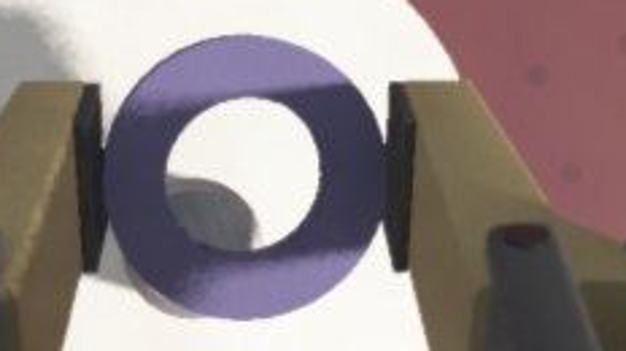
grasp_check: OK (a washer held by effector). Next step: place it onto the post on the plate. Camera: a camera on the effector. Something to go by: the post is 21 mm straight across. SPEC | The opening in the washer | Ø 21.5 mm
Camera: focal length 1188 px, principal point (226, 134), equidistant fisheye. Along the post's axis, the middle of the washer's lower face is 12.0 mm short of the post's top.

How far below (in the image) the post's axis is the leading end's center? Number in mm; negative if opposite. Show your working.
Leading end at (241, 173), post at (192, 248)
Gap along the axis ≈ 12.0 mm
Pushed straight on, it lands at (241, 176)
Its miss has a component of 72.4 px up in the image
Scale that way ≈ 6.88 px/mm
Offset = 72.4 / 6.88 = 10.5 mm
Answer: -10.5
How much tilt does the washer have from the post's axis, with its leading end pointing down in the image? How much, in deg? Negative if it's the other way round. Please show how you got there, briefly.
Leading end at (241, 173)
10 mm back along its center line: (251, 185)
If it were straight, that would be at (241, 170)
The difference has a component of 15.3 px down in the image
At about 7.87 px/mm, that's 15.3 / 7.87 = 1.9 mm
Its back end leans asin(1.9 / 10) = 11° that way, so its leading end points up in the image
Answer: -11
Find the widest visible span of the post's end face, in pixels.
117 px
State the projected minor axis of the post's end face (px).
116 px
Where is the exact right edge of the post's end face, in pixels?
(250, 248)
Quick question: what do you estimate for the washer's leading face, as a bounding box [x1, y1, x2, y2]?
[102, 34, 376, 306]
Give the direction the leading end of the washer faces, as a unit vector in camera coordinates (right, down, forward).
[-0.12, -0.12, 0.98]
